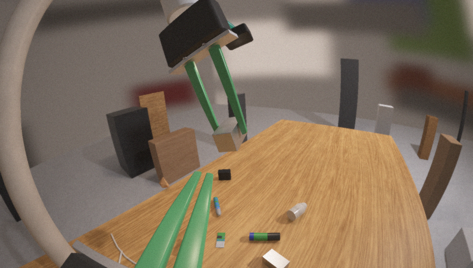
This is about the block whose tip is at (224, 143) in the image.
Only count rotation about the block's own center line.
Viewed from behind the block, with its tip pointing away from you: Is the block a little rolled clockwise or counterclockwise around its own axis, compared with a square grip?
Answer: Counterclockwise
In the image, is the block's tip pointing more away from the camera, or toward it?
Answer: Toward
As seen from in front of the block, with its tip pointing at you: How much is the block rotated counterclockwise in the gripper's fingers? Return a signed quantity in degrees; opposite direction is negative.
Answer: -12
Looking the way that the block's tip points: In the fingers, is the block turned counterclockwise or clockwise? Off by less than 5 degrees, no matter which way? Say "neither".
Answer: Counterclockwise
